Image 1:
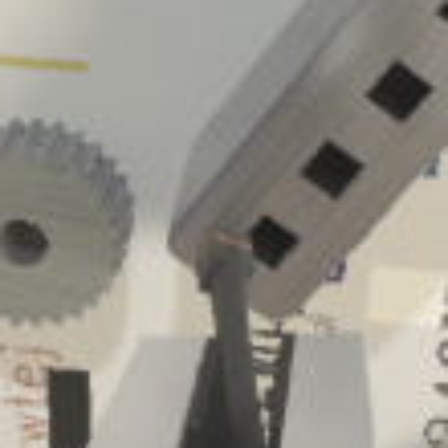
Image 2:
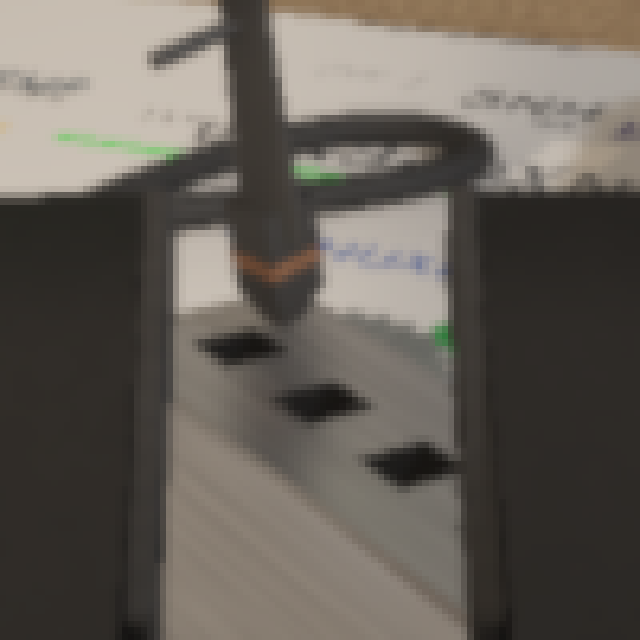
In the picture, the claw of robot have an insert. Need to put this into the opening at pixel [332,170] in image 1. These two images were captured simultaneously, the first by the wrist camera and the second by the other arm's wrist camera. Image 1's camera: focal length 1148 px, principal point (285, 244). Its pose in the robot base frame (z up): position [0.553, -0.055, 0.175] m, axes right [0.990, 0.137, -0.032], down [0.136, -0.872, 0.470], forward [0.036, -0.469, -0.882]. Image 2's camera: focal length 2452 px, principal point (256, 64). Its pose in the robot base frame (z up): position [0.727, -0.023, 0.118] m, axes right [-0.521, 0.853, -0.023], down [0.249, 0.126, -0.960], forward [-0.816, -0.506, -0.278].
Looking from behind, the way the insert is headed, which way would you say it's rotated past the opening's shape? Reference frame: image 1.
Counterclockwise.
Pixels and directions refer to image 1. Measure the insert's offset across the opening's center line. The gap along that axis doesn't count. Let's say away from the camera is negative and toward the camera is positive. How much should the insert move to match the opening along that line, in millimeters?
+11.0 mm
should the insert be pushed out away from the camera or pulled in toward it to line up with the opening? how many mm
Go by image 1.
pulled in toward the camera, 11.0 mm
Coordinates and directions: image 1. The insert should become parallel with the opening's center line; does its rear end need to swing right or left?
Left
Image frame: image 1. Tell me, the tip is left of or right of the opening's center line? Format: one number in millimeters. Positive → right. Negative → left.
-14.4
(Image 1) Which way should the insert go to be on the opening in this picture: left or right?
right
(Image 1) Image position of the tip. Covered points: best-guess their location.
(221, 233)
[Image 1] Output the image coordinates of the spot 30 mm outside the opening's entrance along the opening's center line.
(333, 280)
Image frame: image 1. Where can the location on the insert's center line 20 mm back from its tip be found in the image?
(230, 313)
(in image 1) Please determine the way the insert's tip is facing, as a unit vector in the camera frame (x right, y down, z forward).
[-0.11, -0.51, 0.85]
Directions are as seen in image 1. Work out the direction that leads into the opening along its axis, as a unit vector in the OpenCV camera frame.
[0.03, -0.47, 0.88]
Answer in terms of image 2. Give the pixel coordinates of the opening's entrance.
(321, 402)
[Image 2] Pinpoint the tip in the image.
(285, 318)
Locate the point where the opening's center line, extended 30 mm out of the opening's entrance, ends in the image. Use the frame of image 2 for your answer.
(316, 59)
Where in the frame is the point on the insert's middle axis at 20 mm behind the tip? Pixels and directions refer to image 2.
(258, 119)
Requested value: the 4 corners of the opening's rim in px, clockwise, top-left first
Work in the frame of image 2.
(268, 397), (335, 380), (375, 407), (307, 425)
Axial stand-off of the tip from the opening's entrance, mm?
0.3 mm
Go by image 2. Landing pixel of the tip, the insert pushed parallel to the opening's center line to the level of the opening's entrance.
(285, 322)
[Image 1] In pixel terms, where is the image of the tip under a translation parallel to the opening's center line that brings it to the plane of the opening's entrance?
(221, 232)
